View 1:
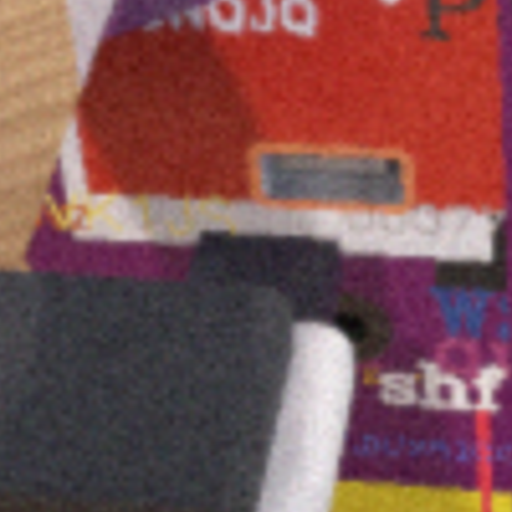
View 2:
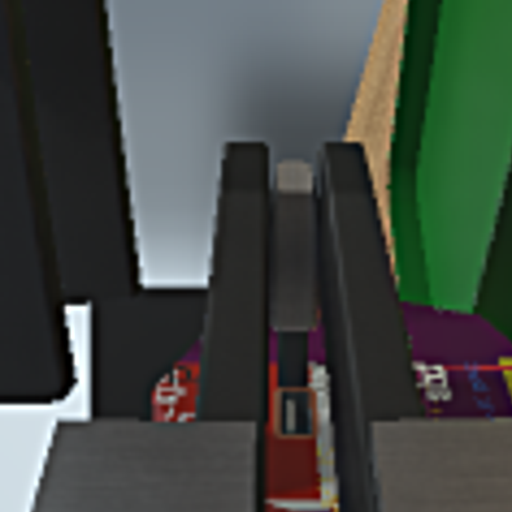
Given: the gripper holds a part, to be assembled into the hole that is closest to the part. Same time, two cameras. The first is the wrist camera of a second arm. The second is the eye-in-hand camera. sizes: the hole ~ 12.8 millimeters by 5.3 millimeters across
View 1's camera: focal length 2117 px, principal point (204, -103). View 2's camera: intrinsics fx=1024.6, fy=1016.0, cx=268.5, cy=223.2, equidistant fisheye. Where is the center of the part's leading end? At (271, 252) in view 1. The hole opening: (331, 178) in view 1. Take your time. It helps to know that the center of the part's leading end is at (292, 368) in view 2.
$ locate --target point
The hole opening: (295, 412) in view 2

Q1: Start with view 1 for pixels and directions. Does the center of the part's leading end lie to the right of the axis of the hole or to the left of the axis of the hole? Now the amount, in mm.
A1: Left, 3.5 mm

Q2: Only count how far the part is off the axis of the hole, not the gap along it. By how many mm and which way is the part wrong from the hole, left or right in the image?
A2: 3.5 mm left

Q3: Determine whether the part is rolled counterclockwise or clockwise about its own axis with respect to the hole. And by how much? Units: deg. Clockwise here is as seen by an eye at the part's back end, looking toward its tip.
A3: Clockwise, 1°
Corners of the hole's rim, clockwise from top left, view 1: (258, 151), (401, 158), (404, 205), (263, 198)
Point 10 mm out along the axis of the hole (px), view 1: (314, 252)
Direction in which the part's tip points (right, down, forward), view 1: [0.20, -0.52, 0.83]
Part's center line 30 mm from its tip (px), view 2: (294, 197)
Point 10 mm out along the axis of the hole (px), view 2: (296, 363)
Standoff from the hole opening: 11.2 mm
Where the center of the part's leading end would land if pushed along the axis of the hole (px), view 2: (291, 424)
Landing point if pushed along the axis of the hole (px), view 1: (293, 169)

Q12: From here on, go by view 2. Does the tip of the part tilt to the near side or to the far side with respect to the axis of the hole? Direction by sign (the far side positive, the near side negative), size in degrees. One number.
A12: 0

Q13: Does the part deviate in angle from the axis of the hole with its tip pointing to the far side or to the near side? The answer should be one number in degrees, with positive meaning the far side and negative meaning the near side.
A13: 0
